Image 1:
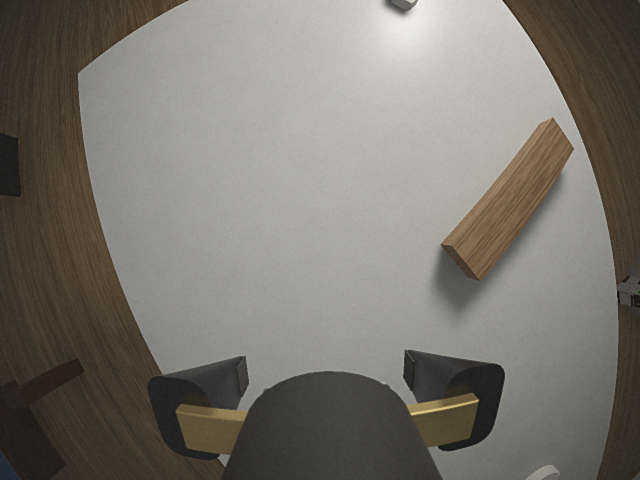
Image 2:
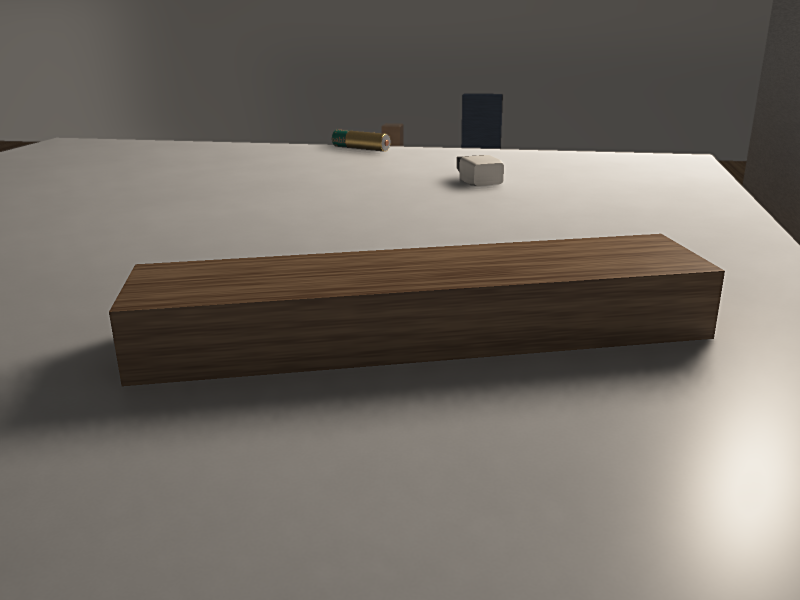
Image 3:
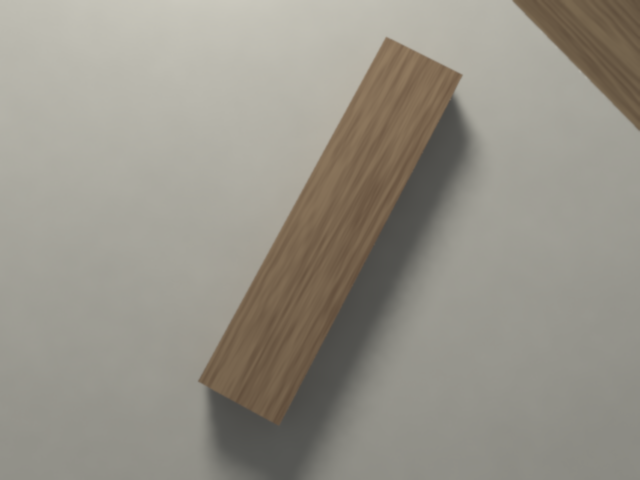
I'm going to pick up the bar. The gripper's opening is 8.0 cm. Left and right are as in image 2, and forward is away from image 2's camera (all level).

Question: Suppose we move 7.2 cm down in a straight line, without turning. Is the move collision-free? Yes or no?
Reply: Yes
